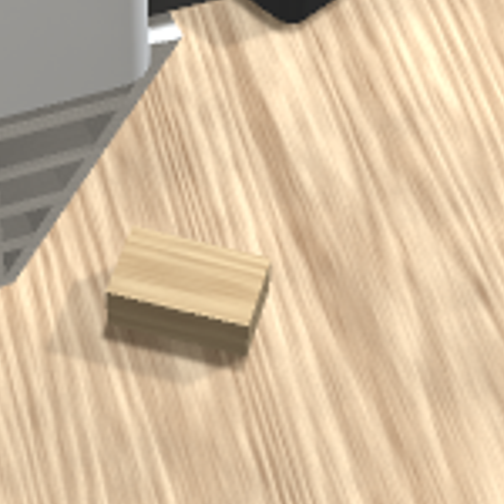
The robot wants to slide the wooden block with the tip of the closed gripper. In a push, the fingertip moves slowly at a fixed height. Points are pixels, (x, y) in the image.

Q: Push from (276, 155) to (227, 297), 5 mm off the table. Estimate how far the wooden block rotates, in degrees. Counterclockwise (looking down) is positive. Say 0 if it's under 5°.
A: -38
